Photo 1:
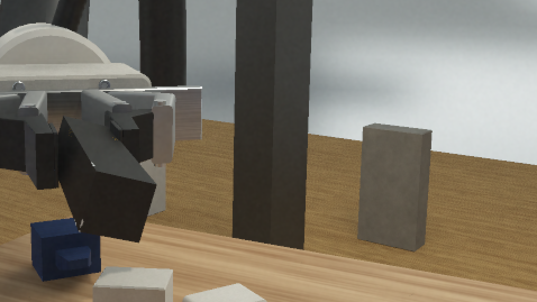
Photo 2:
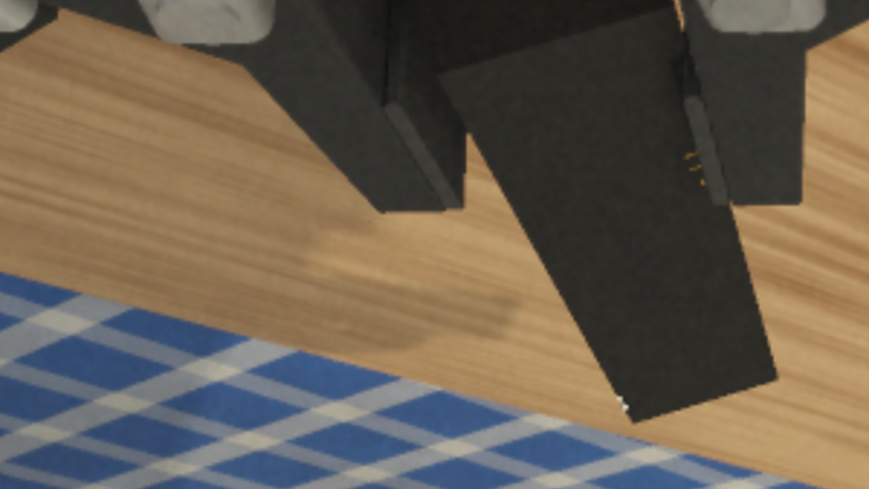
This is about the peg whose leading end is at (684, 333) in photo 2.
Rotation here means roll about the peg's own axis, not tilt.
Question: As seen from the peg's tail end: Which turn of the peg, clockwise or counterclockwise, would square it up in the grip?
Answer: clockwise

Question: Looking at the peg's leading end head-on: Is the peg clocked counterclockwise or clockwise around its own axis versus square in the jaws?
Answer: clockwise

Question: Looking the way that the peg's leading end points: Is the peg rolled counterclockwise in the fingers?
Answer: yes

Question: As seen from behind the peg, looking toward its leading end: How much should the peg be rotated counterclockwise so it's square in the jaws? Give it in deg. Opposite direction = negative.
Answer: -17

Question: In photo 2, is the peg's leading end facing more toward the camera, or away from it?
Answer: away
